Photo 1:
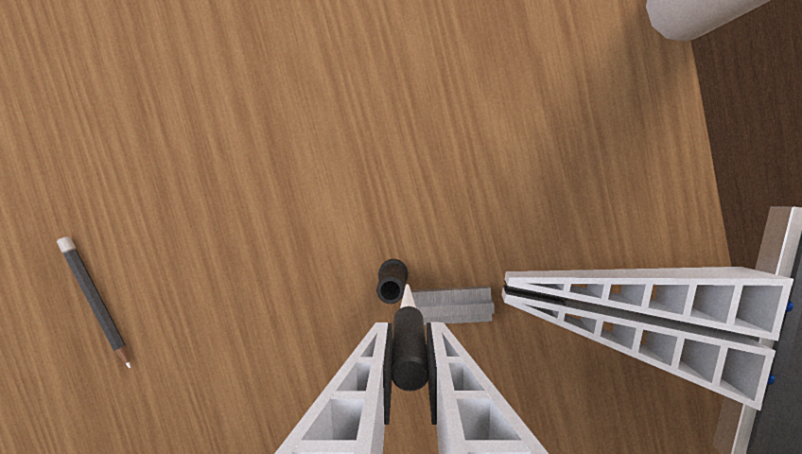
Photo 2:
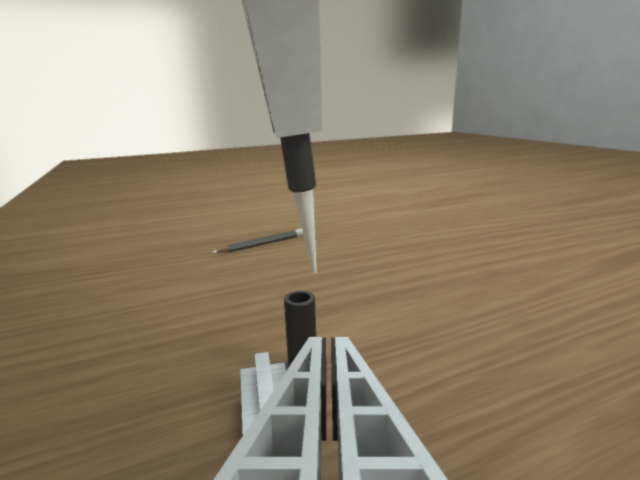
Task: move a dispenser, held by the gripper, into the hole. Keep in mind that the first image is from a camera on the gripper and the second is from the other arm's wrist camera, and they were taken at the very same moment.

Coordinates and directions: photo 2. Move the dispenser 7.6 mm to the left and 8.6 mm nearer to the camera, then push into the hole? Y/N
No. That move goes the wrong way. Tilt the dispenser's back end 6° to the right, pivoting on its tip. Shift the dispenser 7.6 mm to the left and 8.6 mm further from the camera. Then push it straight in.
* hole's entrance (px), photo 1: (390, 290)
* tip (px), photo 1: (407, 285)
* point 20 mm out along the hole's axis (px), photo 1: (388, 300)
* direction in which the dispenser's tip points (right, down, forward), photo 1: [0.01, -0.20, 0.98]
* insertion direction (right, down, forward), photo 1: [0.02, -0.09, 1.00]
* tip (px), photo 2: (314, 272)
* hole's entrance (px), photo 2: (299, 297)
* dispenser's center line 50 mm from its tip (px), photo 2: (298, 161)
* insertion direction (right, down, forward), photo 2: [0.03, 0.94, 0.35]
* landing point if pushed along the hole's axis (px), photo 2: (315, 305)
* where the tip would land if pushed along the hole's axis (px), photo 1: (407, 278)
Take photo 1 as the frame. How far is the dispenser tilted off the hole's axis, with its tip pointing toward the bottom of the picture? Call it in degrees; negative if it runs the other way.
-6
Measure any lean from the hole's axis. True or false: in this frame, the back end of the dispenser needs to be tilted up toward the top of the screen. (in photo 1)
True
